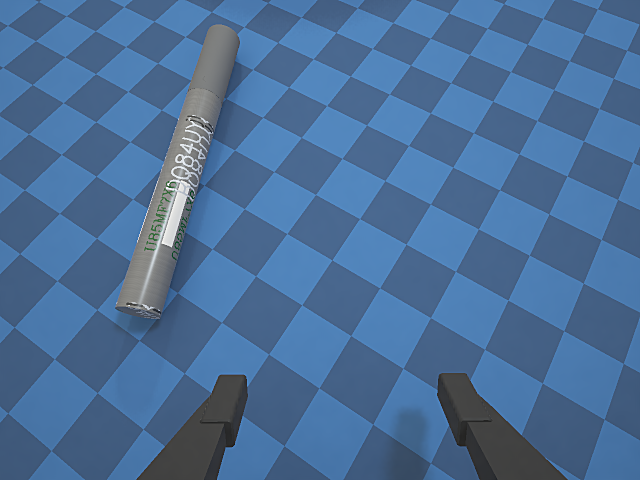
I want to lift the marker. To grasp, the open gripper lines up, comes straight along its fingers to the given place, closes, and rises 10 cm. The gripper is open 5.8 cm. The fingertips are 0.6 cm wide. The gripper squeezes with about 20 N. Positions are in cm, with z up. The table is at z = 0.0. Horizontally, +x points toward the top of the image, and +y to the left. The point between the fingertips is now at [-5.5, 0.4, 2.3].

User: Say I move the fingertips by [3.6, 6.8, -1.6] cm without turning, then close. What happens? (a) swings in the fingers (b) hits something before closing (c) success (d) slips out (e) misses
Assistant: c

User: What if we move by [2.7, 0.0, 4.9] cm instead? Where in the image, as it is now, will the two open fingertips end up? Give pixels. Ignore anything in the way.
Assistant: [219, 240] and [474, 238]

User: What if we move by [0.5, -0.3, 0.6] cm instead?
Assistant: [254, 365] and [448, 364]
